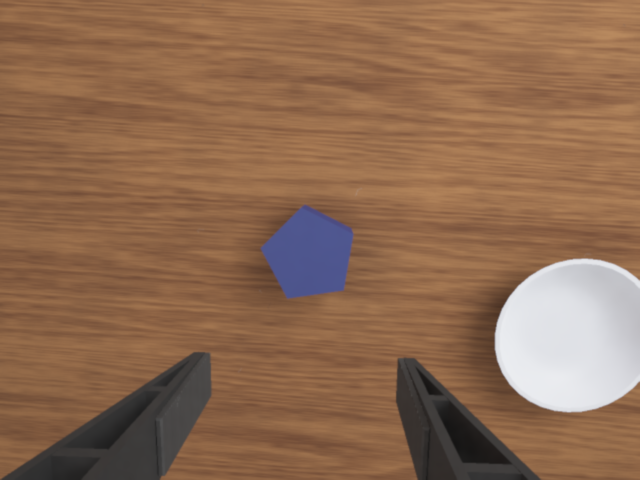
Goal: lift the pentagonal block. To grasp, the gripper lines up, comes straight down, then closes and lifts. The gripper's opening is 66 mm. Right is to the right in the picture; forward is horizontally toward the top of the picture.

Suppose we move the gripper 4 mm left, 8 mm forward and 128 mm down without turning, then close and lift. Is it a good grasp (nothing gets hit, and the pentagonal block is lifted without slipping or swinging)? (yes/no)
yes

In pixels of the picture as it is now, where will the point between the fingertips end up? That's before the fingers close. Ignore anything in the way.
[312, 273]
